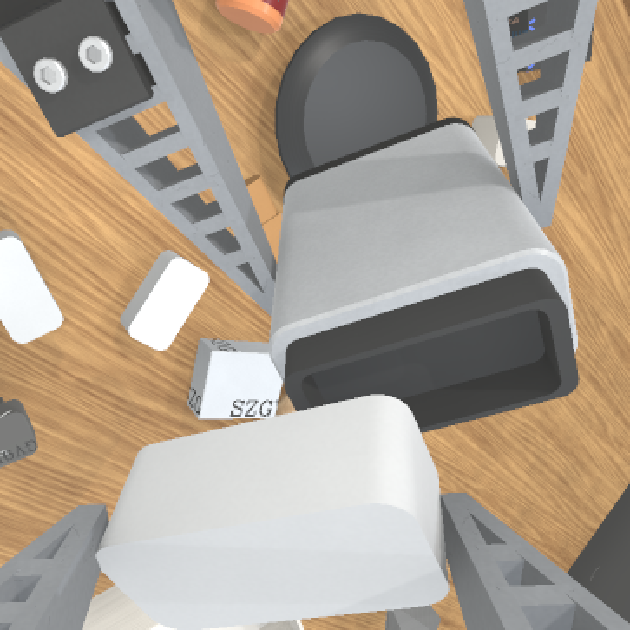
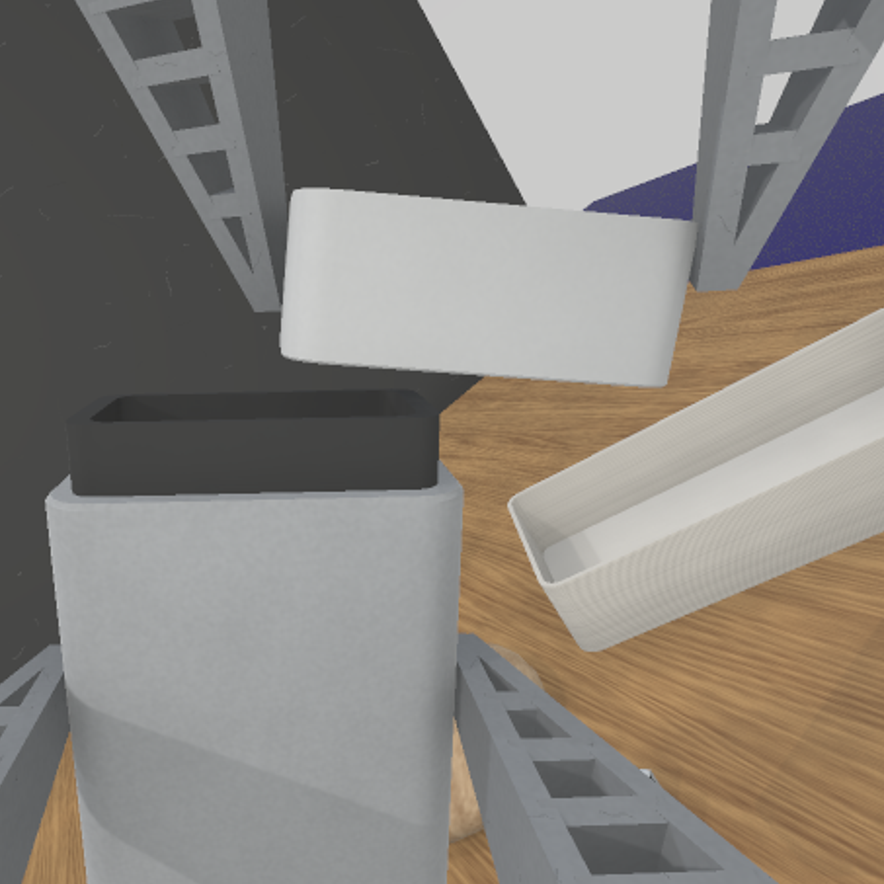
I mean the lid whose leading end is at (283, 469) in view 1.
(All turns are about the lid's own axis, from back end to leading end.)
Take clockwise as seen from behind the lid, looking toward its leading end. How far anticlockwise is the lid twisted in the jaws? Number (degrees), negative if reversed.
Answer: 22
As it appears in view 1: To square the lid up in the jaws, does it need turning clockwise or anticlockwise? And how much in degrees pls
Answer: Clockwise, 22°
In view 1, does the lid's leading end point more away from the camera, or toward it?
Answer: Away
